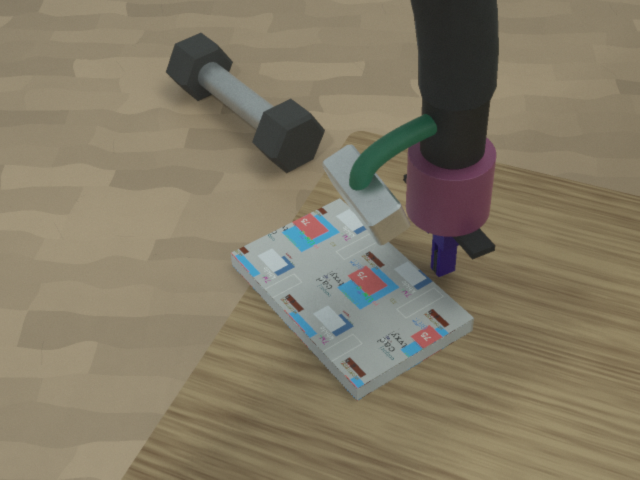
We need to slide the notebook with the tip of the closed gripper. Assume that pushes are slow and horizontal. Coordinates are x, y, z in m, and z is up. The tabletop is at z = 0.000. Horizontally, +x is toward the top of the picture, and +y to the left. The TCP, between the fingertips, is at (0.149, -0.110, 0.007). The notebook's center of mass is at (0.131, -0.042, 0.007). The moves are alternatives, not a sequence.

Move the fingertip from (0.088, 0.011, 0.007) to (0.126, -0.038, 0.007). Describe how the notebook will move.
It slides along with almost no turn.

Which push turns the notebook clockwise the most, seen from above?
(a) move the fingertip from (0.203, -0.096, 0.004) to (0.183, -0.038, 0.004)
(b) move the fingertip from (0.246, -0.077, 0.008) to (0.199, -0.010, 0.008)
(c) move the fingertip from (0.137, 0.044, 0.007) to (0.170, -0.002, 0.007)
(c)

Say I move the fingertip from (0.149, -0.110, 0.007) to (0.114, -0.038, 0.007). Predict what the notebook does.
It slides, and turns clockwise by about 25° (seen from above).

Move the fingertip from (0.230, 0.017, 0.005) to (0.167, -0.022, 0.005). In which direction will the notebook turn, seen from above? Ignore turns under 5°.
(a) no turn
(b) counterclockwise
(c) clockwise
a

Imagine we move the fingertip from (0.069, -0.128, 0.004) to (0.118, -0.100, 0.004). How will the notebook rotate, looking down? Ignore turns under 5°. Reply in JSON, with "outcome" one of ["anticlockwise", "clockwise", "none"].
{"outcome": "anticlockwise"}

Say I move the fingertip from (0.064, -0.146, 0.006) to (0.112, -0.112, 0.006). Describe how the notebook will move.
It slides, and turns counterclockwise by about 5° (seen from above).
